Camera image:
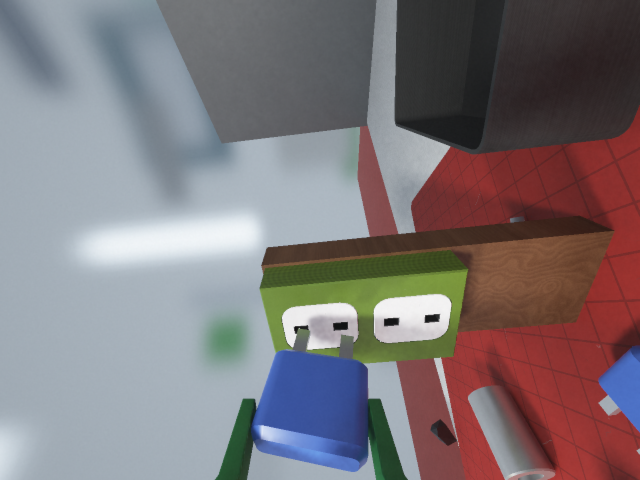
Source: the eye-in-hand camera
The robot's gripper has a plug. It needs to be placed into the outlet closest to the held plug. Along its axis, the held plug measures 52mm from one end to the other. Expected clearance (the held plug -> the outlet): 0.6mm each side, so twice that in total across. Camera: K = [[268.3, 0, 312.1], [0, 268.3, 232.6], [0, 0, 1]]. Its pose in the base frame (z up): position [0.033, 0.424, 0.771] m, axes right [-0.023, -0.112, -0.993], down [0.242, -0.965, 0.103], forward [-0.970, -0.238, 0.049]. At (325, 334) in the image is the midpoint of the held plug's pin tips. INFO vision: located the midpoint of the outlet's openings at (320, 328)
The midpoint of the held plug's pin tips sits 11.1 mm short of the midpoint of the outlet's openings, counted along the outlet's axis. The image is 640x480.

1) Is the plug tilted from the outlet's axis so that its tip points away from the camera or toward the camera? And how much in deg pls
Toward, 3.1°

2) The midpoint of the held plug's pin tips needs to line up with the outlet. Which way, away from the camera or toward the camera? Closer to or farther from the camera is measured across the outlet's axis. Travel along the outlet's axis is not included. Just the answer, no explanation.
Away

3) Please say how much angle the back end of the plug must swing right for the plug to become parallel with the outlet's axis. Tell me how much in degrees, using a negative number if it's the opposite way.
10.3

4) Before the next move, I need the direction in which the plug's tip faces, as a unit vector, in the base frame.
[-0.95, 0.25, -0.18]

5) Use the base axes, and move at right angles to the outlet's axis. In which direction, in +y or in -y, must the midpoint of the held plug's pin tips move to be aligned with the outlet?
-y

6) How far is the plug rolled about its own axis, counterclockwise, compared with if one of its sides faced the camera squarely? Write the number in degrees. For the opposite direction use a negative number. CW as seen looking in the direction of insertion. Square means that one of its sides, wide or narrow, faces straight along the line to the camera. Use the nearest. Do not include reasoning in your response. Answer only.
5.2

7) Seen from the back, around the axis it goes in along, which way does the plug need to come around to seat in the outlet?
Counterclockwise

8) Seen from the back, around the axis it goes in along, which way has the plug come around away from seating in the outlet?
Clockwise

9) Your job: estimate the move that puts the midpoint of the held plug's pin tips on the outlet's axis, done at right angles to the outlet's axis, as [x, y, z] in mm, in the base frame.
[-1.4, -6.5, 2.8]
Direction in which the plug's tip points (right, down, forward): [0.17, -0.49, 0.85]
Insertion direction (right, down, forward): [0.00, -0.44, 0.90]
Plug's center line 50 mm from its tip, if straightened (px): (332, 448)
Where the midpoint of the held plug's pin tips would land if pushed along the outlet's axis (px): (324, 318)
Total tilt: 10.8°
